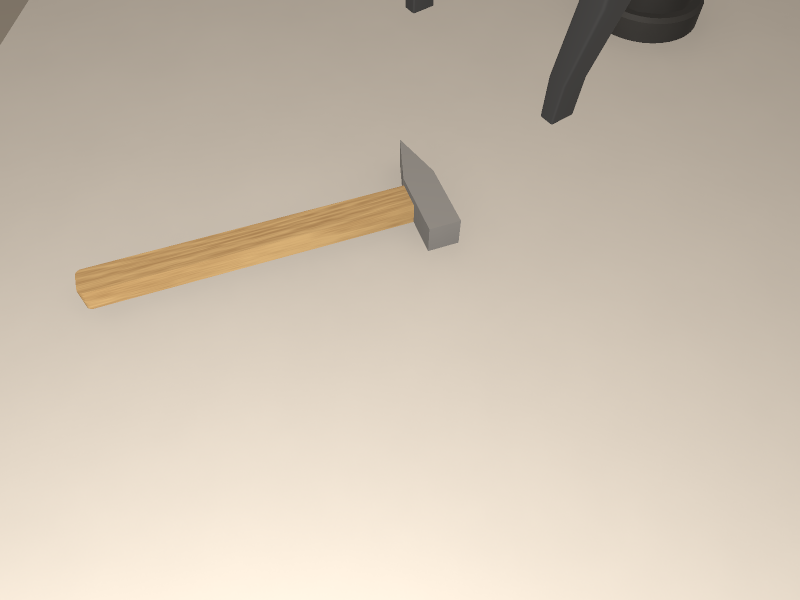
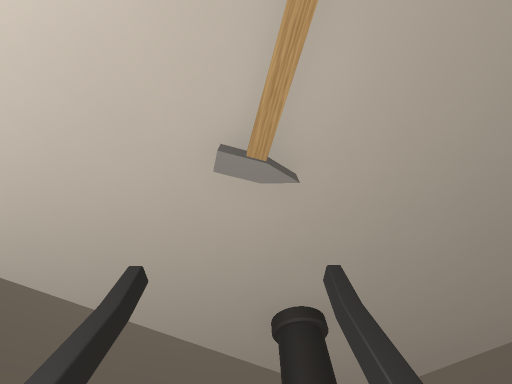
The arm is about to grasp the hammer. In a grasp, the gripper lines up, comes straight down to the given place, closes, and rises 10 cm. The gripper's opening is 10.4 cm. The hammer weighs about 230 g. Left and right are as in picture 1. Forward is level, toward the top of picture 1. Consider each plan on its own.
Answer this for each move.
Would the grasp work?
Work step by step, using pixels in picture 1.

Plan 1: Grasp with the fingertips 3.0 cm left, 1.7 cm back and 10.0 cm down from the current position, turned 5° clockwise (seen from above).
Open fingertips: (380, 161) and (467, 267)
Their height above the table: 0.8 cm
Way in: clear.
The fingers overlap it by 1.2 cm from their tips.
Width at the pads: 5.7 cm
Once gripped, the pads press on it about 15° from head-on.
Weight: about 230 g
Center of mass: (401, 206), 1.1 cm horizontally from the middle of where it's gripped
The pads can hold that.
Answer: Yes.

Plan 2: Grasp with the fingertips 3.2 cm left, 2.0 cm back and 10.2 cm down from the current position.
Open fingertips: (370, 168) and (468, 270)
Their height above the table: 0.6 cm
Way in: clear.
The fingers overlap it by 1.4 cm from their tips.
Width at the pads: 4.9 cm
Once gripped, the pads press on it about 15° from head-on.
Weight: about 230 g
Center of mass: (401, 206), 1.2 cm horizontally from the middle of where it's gripped
The pads can hold that.
Answer: Yes.
